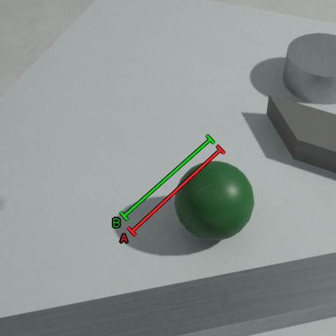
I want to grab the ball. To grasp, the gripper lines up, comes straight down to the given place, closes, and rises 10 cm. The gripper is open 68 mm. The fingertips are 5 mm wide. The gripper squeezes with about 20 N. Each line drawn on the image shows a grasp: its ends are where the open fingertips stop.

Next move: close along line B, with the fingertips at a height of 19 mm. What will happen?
The fingers miss it, and close on air.
